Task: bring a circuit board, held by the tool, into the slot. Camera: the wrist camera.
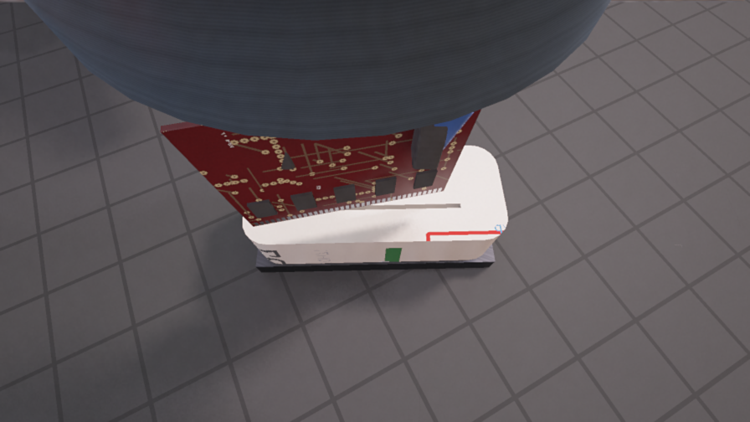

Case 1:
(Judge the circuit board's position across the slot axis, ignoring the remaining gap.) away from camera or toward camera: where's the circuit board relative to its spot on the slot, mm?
toward camera, 6 mm

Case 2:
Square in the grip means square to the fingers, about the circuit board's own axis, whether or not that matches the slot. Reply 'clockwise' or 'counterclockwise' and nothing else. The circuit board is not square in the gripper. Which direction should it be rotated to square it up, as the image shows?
clockwise

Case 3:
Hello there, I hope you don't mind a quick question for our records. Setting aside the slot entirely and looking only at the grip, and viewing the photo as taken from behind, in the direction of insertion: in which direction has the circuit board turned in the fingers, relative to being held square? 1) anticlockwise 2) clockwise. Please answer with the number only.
1

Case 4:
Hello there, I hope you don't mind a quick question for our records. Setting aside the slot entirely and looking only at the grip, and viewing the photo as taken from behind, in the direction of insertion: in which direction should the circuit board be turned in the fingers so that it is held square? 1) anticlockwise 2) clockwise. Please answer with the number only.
2

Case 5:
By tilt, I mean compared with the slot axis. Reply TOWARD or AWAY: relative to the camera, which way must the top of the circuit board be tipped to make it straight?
AWAY

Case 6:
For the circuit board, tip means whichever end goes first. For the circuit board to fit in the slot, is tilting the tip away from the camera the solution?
No

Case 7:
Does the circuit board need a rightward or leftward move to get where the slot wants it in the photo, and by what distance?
Rightward, 9 mm

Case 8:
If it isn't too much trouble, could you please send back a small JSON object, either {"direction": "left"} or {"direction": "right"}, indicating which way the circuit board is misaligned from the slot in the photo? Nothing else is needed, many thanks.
{"direction": "left"}

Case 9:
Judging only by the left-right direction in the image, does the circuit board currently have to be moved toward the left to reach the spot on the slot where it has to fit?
No

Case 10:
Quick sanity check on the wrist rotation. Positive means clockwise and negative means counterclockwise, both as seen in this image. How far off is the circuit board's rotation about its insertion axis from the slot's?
-10°

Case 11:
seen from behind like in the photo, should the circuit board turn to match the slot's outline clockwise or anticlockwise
clockwise

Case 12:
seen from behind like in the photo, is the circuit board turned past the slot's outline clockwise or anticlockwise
anticlockwise
